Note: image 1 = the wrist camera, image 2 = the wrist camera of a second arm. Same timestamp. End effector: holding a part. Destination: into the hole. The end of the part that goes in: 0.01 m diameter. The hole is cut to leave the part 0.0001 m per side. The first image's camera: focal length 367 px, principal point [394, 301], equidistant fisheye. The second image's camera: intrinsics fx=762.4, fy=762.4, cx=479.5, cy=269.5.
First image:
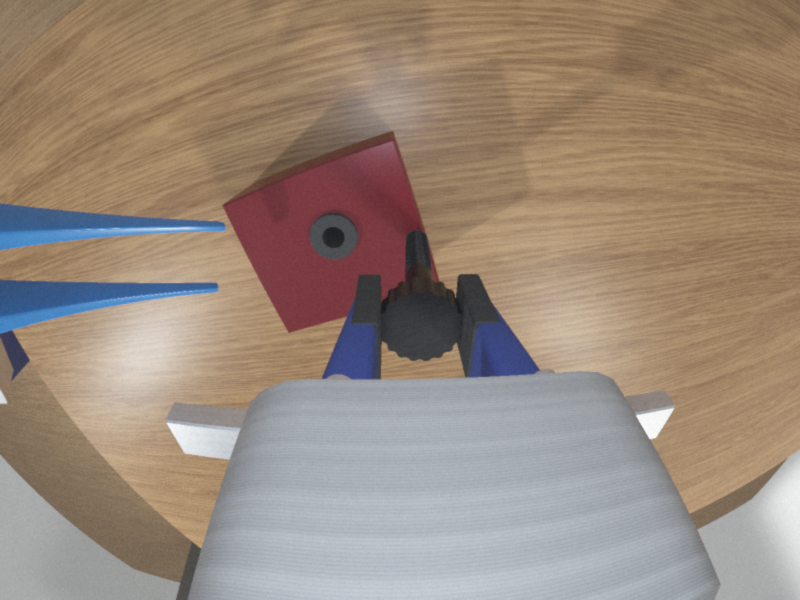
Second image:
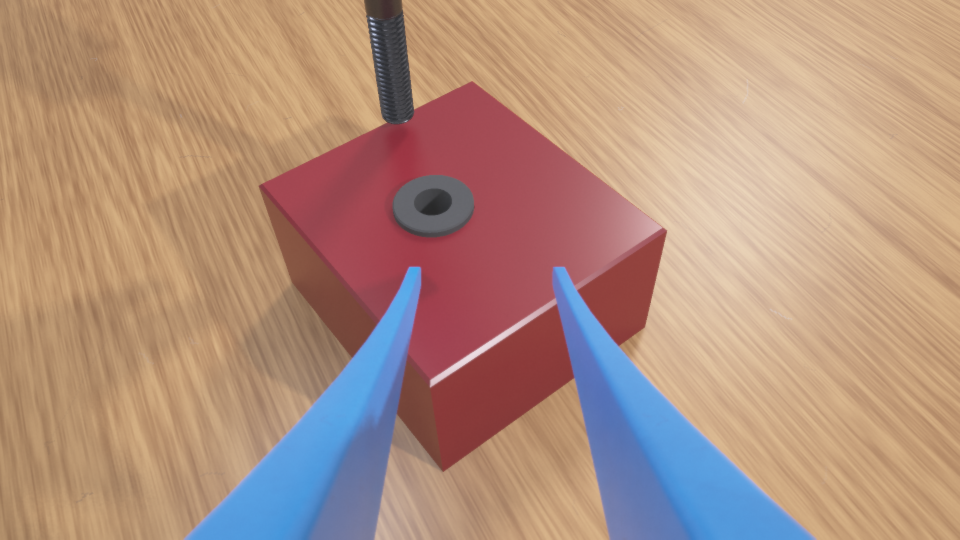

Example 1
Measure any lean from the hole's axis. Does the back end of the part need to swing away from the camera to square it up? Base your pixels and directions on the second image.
Yes
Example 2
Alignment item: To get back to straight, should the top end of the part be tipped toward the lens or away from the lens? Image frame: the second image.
The top end should be tipped 3° away from the lens.
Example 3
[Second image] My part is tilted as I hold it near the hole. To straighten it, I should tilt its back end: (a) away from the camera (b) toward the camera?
a
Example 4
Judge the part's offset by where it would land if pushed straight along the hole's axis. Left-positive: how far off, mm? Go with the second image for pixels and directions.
6.7 mm
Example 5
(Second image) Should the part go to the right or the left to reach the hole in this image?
The right
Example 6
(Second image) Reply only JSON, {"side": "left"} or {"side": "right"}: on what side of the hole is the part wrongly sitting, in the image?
{"side": "left"}
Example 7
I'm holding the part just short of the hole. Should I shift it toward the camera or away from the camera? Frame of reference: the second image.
I should shift it toward the camera.
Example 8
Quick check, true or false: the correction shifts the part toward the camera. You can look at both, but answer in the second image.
True
